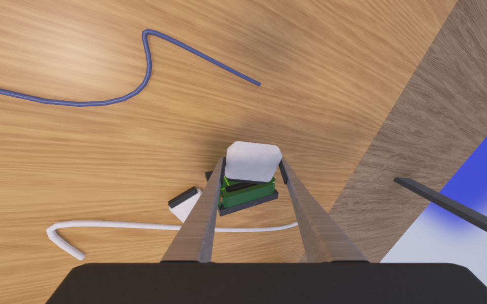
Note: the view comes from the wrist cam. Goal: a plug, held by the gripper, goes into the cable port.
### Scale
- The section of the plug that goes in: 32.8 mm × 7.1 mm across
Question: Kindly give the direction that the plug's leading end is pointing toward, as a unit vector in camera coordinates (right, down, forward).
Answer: [-0.13, 0.64, 0.76]
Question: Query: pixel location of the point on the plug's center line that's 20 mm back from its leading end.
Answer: (251, 165)
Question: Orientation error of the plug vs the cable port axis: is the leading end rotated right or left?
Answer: Left
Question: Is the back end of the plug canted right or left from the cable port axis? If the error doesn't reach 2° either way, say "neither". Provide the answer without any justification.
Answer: Right
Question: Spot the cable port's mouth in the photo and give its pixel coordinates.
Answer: (244, 185)
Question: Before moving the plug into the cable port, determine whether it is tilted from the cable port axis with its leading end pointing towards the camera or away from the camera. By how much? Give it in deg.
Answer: 21° away
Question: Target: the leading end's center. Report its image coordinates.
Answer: (247, 179)
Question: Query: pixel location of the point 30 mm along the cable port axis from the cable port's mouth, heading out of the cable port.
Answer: (243, 156)
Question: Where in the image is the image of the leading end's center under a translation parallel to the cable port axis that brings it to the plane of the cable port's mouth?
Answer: (247, 188)
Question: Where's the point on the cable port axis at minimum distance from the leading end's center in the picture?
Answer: (243, 175)
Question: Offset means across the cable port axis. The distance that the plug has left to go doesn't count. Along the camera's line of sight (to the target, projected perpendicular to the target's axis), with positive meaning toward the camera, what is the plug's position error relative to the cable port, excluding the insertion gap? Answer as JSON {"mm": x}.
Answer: {"mm": 5.0}
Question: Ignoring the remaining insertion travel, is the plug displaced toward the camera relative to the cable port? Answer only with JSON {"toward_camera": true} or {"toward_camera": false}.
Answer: {"toward_camera": true}
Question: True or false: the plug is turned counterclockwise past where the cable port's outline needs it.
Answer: False
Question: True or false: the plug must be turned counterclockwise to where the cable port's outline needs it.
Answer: True
